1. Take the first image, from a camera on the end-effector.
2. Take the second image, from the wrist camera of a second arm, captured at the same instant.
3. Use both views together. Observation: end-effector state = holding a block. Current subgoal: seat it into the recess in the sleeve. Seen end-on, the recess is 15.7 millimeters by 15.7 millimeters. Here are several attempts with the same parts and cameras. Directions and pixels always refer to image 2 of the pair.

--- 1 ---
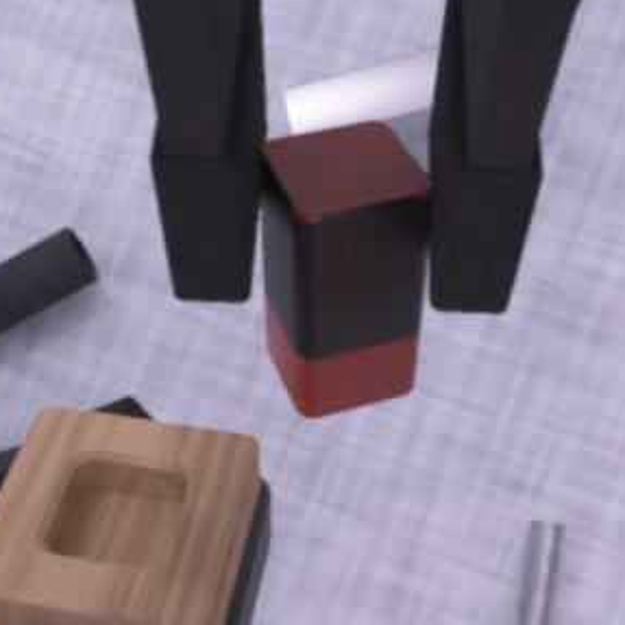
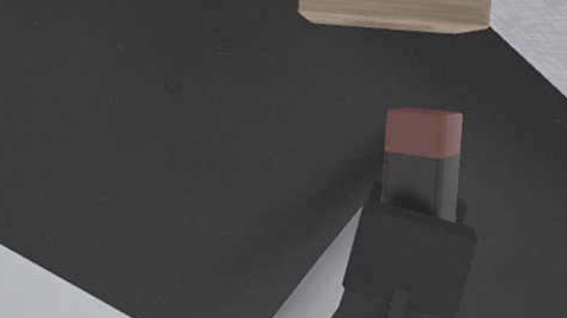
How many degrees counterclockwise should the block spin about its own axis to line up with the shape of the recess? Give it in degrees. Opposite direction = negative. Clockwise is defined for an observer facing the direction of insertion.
-29

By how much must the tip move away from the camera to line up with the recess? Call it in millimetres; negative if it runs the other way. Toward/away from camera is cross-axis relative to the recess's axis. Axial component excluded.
-27.0

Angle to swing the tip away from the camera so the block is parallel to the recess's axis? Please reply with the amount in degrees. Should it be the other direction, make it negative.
-2

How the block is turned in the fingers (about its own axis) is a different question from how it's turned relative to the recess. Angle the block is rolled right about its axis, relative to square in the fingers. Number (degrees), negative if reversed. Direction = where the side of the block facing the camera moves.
-22
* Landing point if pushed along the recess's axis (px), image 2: (431, 33)
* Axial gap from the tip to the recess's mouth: 18.4 mm

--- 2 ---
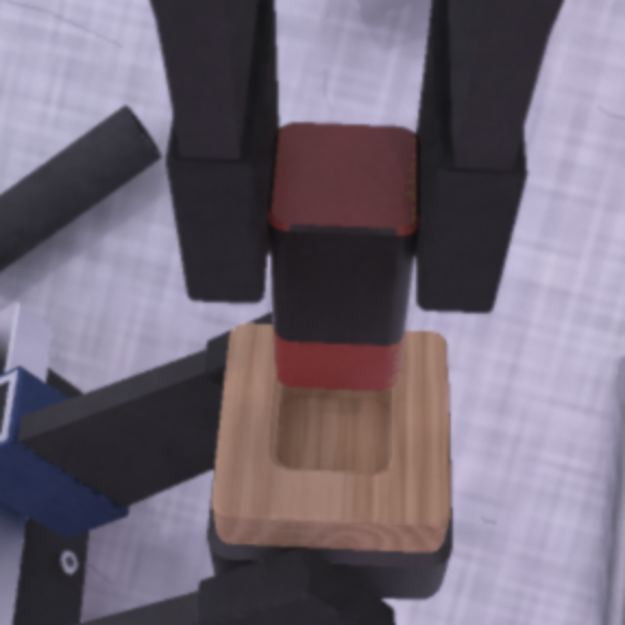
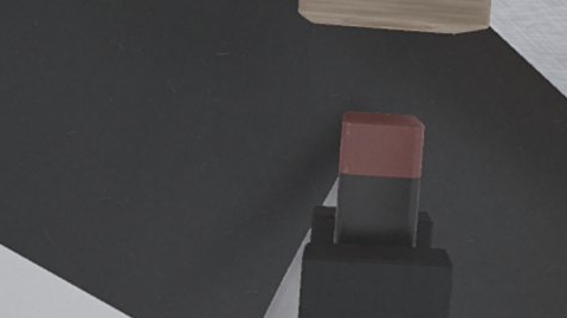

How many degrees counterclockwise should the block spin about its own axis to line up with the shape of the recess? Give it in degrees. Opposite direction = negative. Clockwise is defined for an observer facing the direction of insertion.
0

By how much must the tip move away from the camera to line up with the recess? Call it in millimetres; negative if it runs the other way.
0.0

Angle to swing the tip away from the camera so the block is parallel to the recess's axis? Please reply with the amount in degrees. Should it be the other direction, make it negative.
0

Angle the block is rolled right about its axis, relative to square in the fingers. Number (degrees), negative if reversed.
0
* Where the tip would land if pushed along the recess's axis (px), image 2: (388, 25)
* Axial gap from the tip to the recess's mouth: 17.4 mm

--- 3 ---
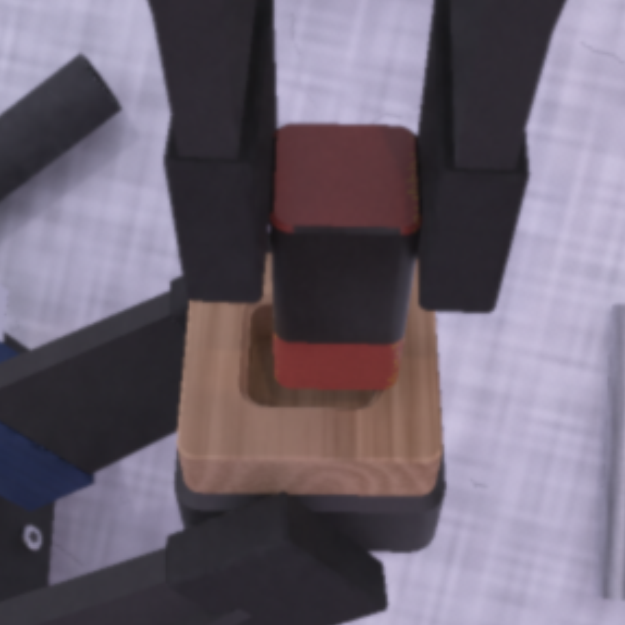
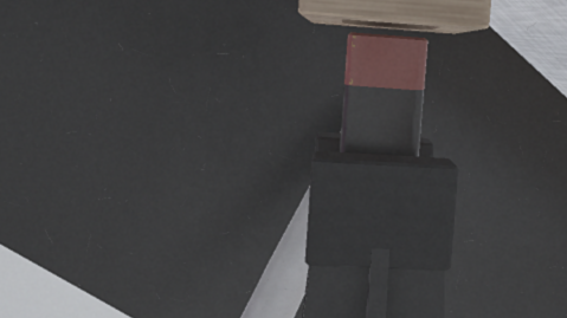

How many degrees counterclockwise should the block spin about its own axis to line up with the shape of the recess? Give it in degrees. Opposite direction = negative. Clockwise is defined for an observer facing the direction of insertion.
0

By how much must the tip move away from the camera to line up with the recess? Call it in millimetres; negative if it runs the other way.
-3.0

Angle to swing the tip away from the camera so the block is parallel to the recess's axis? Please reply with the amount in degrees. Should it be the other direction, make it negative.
1

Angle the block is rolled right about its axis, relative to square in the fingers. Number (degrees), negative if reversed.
-2
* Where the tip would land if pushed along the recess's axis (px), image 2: (387, 25)
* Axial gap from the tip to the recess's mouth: 1.9 mm

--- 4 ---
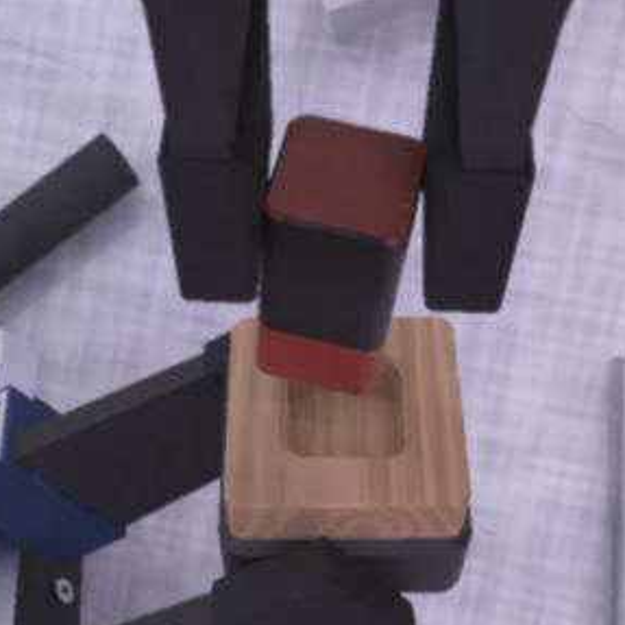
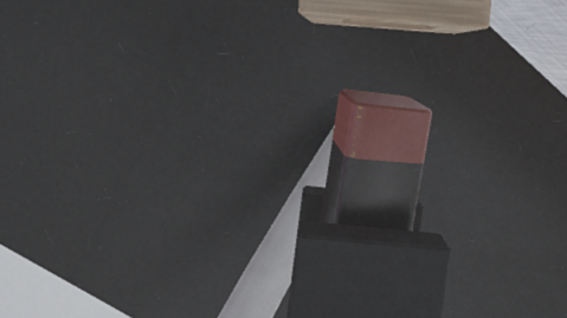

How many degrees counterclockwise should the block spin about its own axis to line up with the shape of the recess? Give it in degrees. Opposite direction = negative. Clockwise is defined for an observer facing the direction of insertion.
13

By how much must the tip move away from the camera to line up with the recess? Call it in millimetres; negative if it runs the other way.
2.9

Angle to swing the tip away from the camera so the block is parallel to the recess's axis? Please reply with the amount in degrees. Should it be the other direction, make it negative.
4

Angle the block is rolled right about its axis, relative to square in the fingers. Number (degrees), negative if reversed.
10
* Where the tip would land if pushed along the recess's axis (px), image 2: (390, 24)
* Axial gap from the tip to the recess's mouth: 13.7 mm
